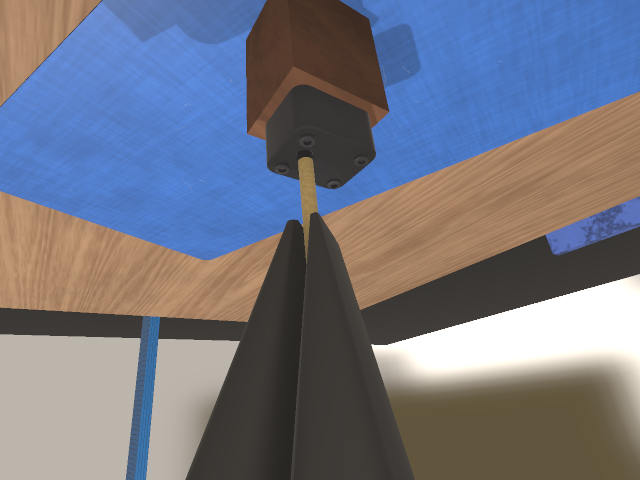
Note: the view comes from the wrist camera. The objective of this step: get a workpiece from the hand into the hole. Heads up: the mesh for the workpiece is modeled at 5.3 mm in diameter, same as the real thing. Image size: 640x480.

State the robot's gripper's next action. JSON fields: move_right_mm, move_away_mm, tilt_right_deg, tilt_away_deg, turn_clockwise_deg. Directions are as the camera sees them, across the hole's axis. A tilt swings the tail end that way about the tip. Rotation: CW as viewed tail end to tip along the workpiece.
{"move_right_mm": -0.1, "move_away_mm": -0.1, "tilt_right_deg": 0, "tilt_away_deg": 0, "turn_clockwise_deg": 0}
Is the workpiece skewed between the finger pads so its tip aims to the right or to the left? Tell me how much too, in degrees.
Right, 1°
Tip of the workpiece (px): (305, 161)
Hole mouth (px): (304, 156)
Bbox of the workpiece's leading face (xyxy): [298, 157, 313, 166]
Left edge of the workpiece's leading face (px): (298, 162)
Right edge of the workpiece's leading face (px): (313, 161)
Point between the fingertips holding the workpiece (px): (314, 230)
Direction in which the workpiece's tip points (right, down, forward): [-0.09, -0.90, 0.42]
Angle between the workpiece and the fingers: 17°
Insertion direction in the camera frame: [-0.09, -0.90, 0.42]
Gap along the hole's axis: 2.3 mm
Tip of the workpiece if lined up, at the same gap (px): (305, 161)
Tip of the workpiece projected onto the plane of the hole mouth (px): (305, 156)
